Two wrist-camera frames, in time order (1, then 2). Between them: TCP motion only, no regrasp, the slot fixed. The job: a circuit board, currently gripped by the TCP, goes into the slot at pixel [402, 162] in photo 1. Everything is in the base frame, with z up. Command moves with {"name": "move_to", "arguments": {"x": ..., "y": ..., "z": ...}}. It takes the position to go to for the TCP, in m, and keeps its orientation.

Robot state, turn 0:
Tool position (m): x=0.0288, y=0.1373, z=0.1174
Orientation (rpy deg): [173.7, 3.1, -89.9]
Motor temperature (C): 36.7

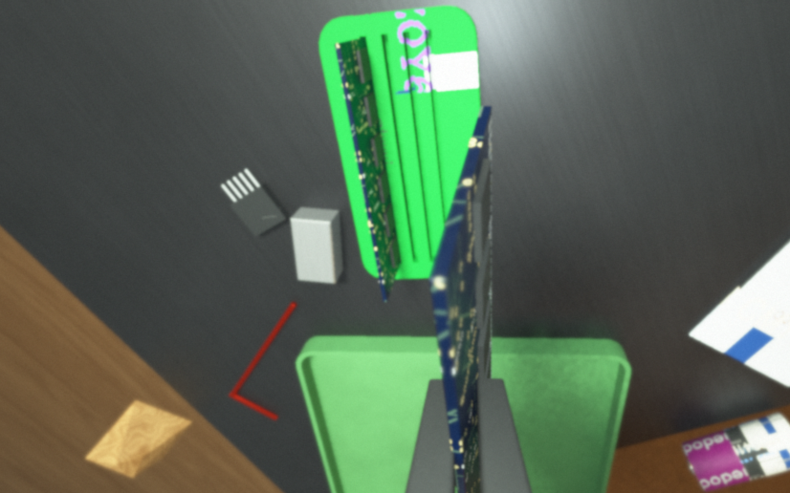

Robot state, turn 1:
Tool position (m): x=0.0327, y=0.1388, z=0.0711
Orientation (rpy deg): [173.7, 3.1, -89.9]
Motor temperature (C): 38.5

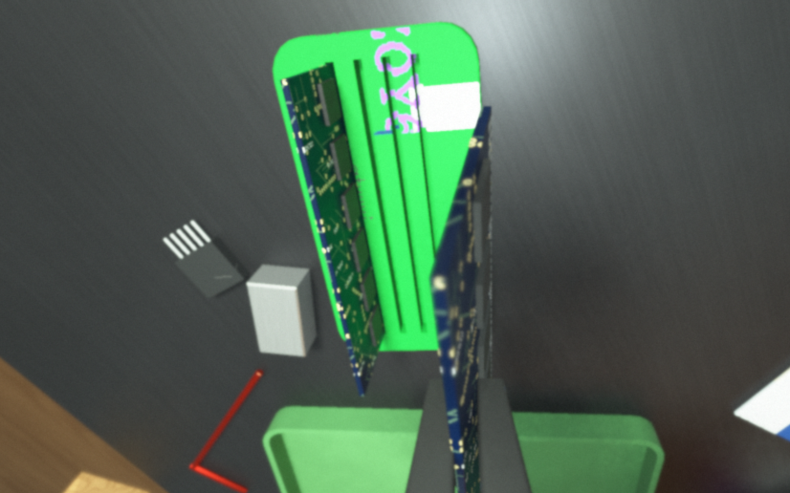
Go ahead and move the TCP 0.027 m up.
{"name": "move_to", "arguments": {"x": 0.0327, "y": 0.1388, "z": 0.0981}}

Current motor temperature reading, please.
38.5 C
